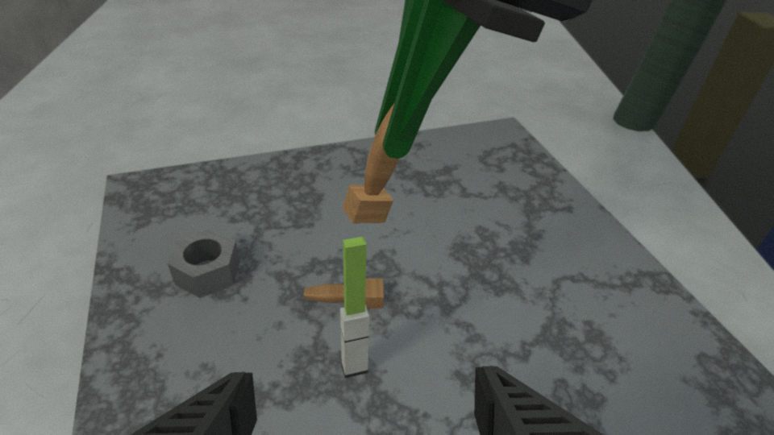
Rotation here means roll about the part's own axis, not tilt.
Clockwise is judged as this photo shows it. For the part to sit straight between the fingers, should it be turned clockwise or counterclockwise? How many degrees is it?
Clockwise, 10°
